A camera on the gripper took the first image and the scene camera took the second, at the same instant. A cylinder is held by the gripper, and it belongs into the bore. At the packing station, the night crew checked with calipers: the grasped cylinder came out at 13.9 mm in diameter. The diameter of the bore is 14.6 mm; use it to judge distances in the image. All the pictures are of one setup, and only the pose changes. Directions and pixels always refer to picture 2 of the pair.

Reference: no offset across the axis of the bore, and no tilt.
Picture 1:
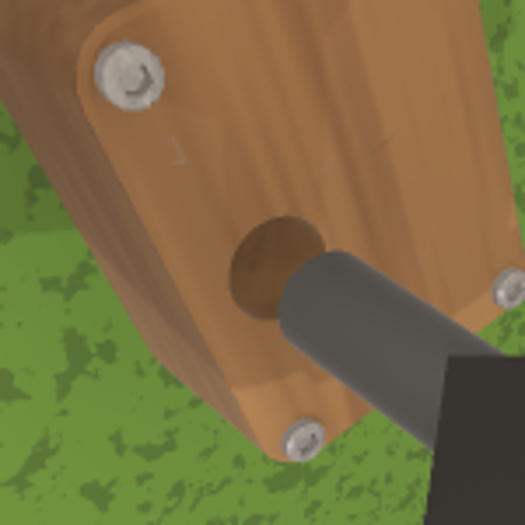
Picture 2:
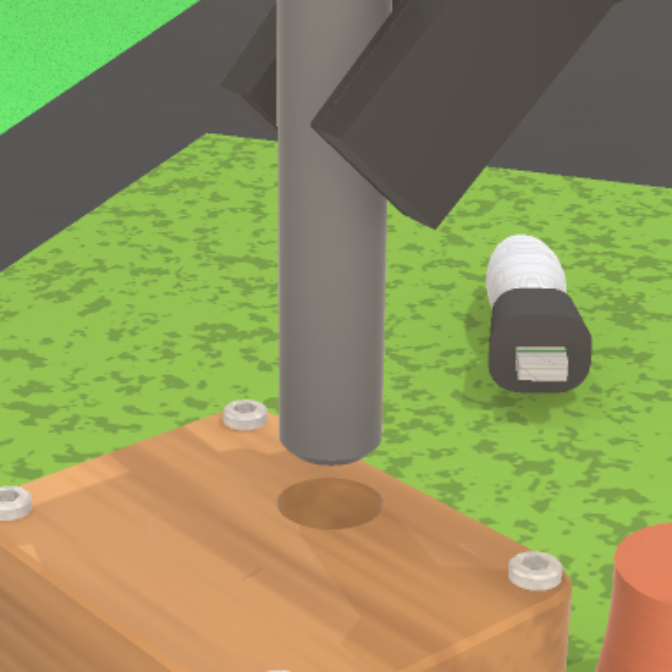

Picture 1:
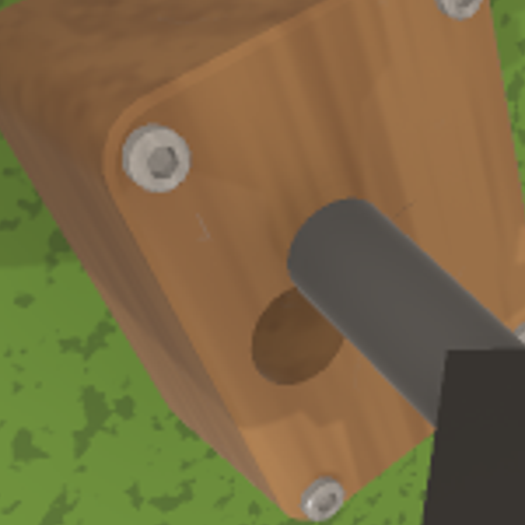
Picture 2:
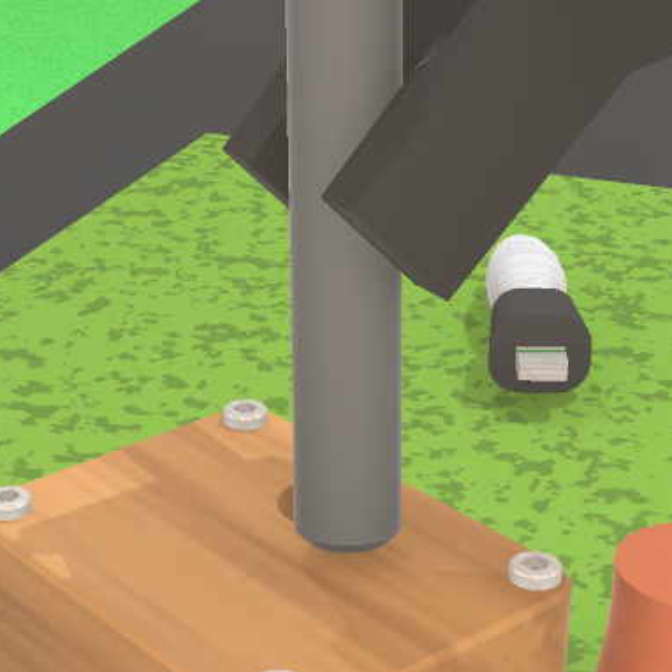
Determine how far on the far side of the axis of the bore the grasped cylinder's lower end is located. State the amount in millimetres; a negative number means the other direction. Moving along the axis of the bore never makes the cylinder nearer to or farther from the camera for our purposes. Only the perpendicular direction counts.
-14
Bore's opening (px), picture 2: (329, 503)
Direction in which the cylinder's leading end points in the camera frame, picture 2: [0.04, 0.95, 0.30]

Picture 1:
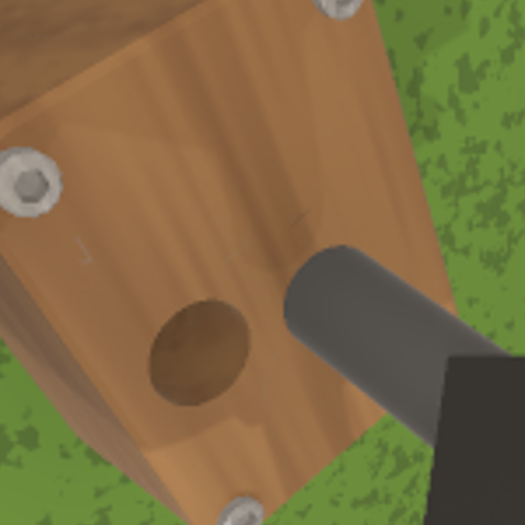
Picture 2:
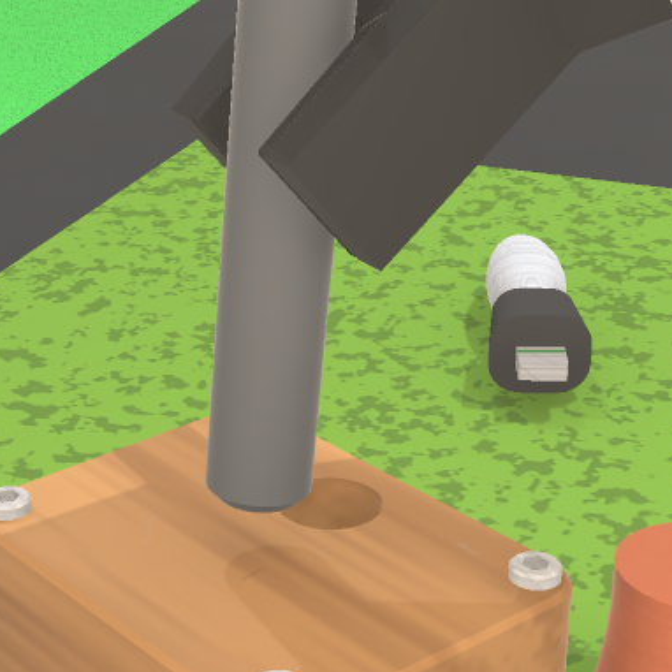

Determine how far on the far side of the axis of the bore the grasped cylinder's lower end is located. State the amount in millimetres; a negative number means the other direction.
-12
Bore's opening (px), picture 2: (329, 503)
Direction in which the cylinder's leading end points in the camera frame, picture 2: [-0.04, 0.92, 0.40]

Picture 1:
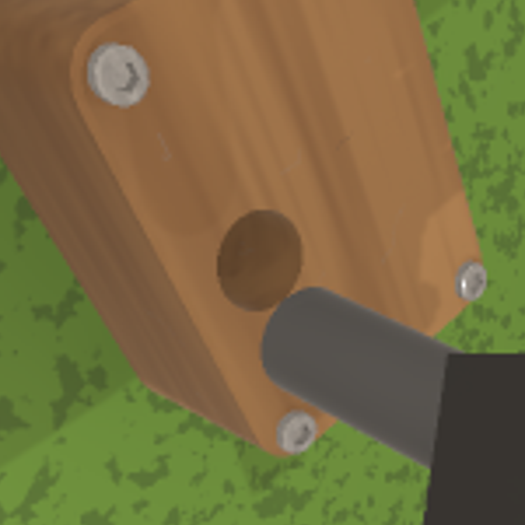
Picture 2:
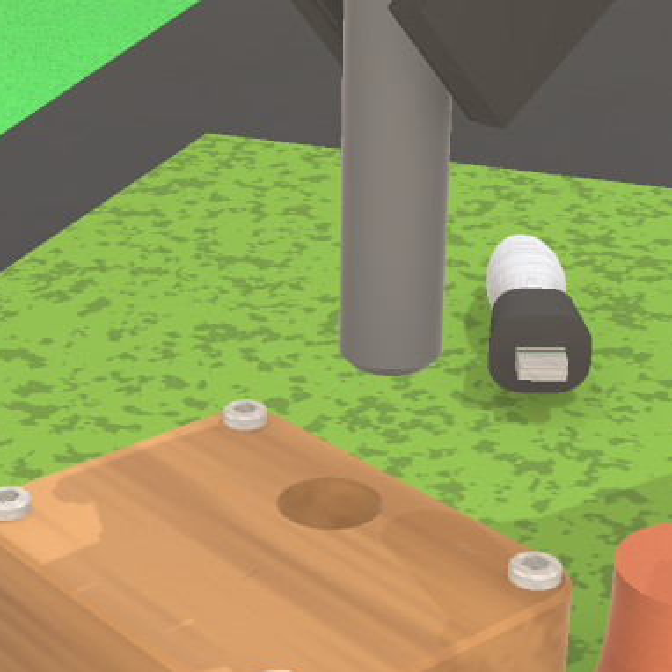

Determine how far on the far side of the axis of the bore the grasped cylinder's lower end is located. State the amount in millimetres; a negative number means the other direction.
6
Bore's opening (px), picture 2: (329, 503)
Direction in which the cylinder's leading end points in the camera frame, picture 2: [0.04, 0.91, 0.41]

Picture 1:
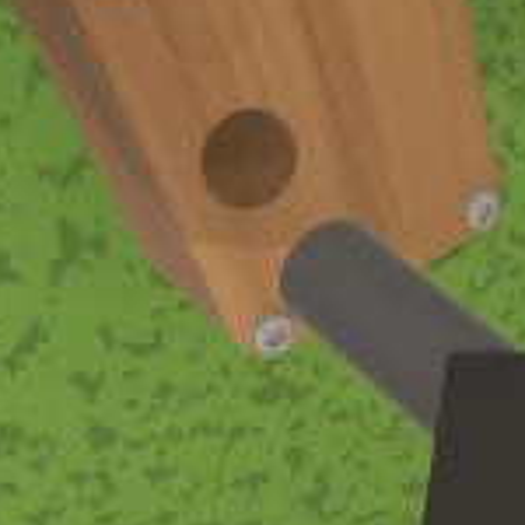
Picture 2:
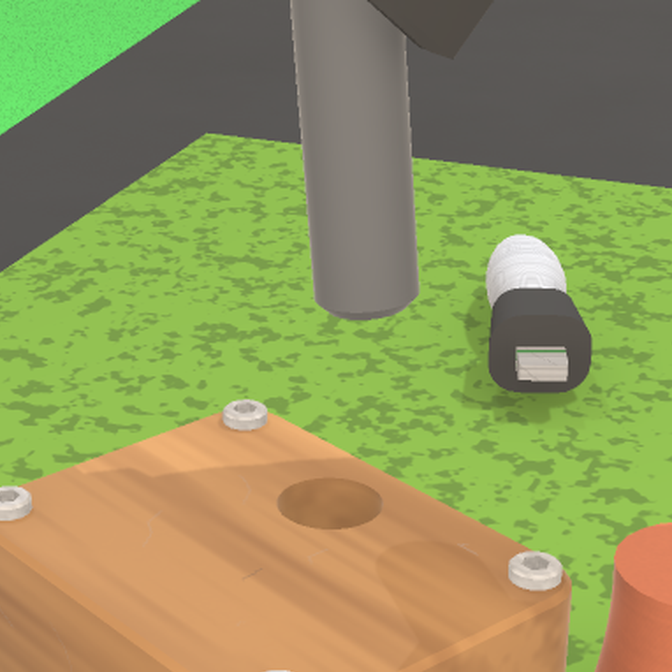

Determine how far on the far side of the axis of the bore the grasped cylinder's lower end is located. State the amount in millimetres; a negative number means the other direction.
4
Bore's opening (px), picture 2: (329, 503)
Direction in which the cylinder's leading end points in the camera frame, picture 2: [0.12, 0.91, 0.39]

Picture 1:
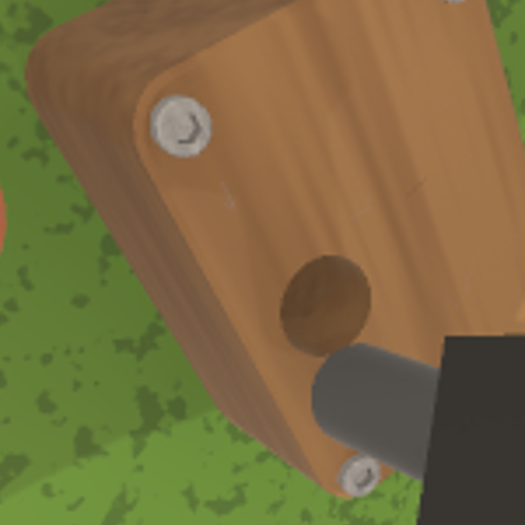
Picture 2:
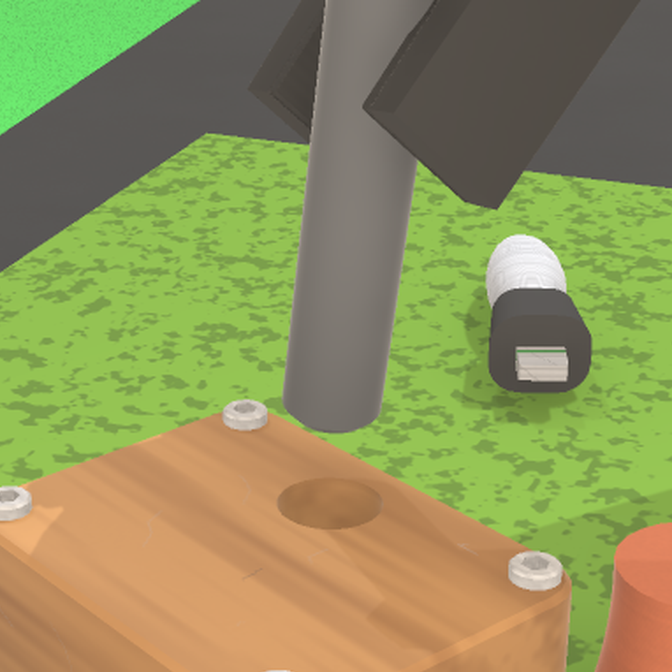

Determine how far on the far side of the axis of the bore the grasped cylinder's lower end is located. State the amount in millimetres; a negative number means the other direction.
9
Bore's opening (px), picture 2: (329, 503)
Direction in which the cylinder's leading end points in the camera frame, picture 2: [-0.04, 0.82, 0.57]
